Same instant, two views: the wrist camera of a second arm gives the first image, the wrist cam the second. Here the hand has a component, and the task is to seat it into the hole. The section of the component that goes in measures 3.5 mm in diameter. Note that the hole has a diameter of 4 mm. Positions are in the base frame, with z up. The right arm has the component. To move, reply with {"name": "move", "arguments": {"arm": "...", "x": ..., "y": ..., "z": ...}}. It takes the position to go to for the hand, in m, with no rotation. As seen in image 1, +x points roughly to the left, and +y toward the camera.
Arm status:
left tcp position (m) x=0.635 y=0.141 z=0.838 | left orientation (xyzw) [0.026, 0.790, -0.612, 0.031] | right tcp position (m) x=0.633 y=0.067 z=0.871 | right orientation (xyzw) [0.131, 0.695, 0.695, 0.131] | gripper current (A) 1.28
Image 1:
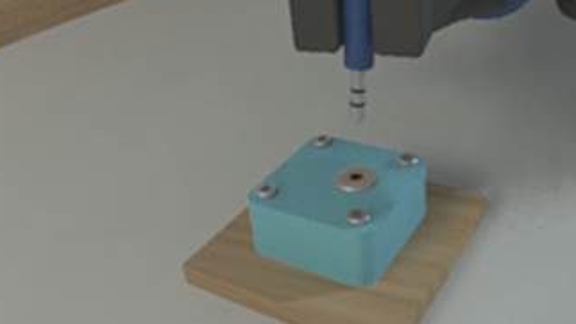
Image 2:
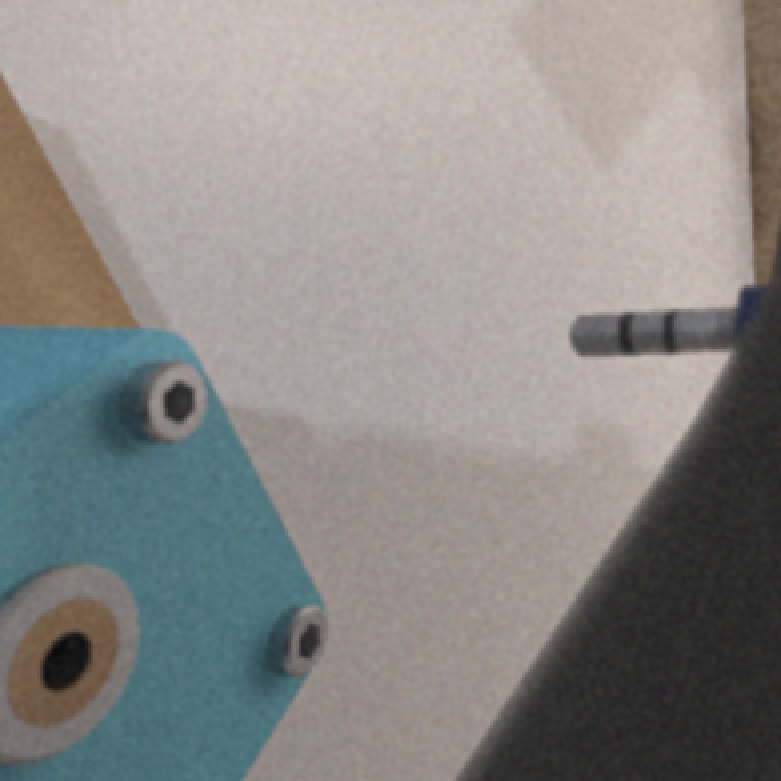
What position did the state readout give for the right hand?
x=0.633 y=0.067 z=0.871
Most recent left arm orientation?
[0.026, 0.790, -0.612, 0.031]
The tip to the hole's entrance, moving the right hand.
{"name": "move", "arguments": {"arm": "right", "x": 0.633, "y": 0.042, "z": 0.840}}
